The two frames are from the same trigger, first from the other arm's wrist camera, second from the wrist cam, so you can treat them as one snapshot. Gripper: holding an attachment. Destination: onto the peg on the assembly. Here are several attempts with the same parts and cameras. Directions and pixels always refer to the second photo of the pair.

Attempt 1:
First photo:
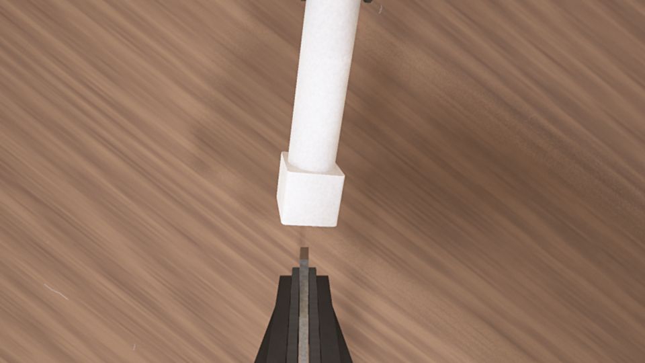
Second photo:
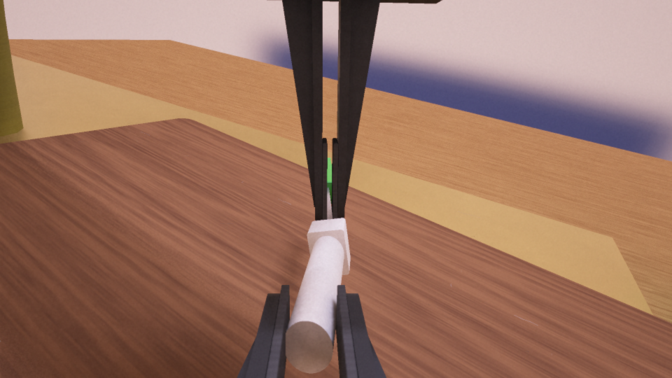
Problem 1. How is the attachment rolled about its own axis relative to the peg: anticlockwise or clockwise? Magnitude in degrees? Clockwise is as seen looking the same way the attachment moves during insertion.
9° anticlockwise
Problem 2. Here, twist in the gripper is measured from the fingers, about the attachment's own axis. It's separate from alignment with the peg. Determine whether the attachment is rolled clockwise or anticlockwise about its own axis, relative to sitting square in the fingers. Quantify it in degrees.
9° anticlockwise
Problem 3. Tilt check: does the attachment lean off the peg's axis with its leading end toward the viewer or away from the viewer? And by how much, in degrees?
1° away
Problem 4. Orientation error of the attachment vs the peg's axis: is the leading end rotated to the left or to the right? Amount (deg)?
7° right
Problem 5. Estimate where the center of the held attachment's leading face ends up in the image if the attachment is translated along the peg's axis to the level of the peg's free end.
(330,229)

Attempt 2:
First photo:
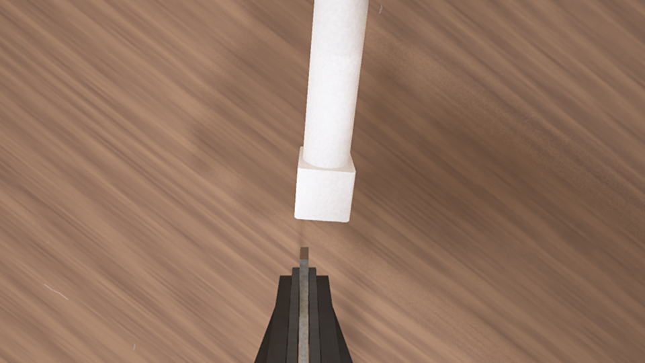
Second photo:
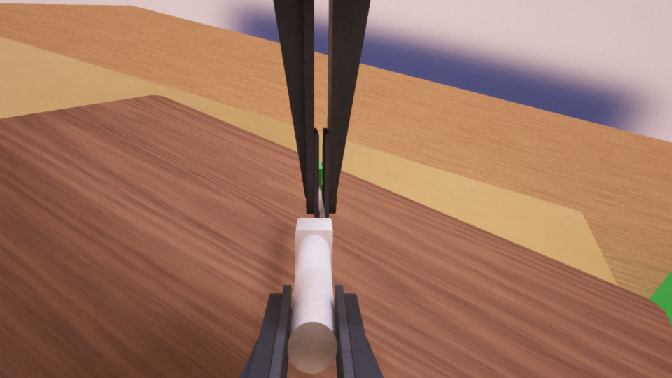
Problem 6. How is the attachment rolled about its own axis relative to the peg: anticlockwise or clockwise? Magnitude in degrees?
0°
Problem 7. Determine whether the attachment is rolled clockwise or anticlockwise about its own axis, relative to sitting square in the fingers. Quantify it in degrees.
0°
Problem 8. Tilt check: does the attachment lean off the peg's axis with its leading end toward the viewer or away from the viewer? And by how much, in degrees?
4° away
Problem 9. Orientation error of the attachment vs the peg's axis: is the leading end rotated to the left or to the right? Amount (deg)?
3° right
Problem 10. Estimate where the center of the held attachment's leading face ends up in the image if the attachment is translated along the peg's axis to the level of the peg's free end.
(312,225)

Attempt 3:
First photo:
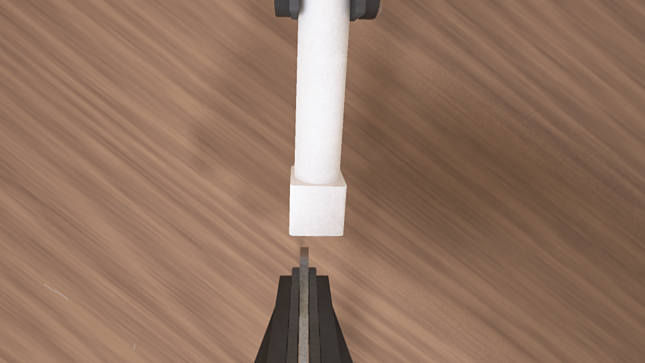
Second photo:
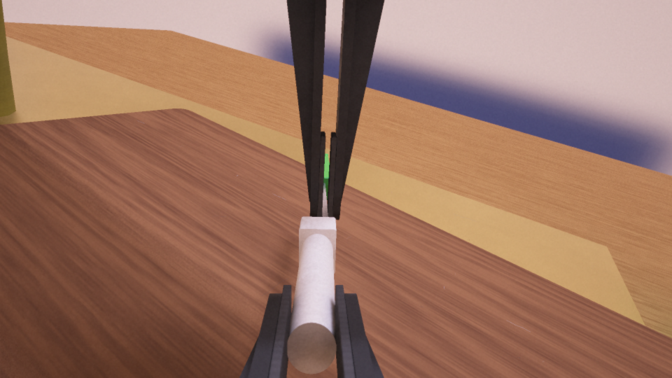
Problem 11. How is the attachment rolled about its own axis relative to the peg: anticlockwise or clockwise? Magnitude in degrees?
2° anticlockwise
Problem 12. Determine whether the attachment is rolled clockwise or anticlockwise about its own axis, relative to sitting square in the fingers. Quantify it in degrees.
0°
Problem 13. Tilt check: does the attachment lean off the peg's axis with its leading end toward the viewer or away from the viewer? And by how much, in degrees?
0°
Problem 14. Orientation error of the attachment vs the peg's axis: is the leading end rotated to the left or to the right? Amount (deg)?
2° right
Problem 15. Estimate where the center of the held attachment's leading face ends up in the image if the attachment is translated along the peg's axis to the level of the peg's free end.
(318,230)
